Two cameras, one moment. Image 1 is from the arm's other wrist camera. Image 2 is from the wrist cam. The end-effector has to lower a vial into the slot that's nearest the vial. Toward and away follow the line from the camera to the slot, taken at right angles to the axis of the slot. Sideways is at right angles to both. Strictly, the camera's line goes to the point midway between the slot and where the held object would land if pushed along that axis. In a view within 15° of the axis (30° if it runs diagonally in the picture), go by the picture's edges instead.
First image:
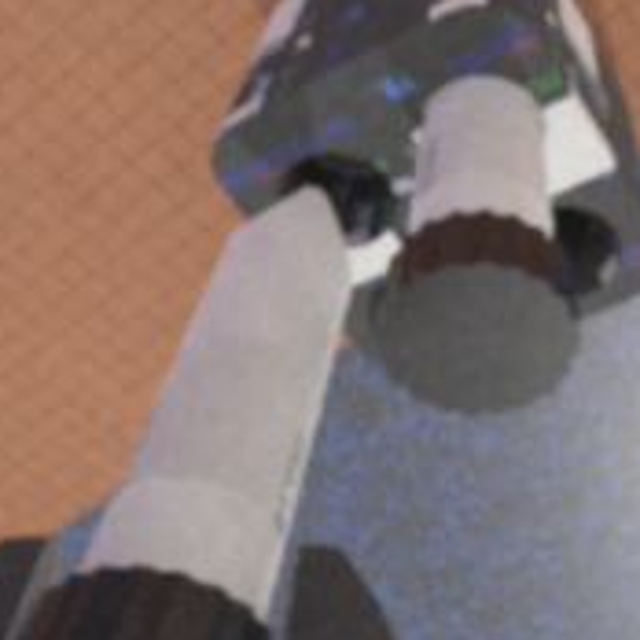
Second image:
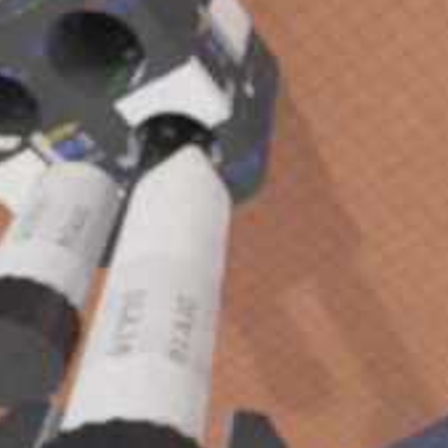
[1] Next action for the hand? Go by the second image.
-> Swing the vial's tail end 2 degrees left, pivoting on its tip. Shift the vial 4.9 mm left. Then slide it straight in.
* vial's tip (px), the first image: (312, 200)
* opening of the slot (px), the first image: (337, 202)
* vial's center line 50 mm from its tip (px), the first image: (244, 391)
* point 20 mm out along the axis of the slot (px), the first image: (322, 267)
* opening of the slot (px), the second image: (174, 147)
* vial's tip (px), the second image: (192, 155)
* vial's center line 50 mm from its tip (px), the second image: (163, 293)
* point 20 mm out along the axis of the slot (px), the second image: (159, 194)
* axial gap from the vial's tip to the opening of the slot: 1.4 mm
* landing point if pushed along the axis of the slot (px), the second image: (192, 152)
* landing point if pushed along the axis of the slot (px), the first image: (313, 195)
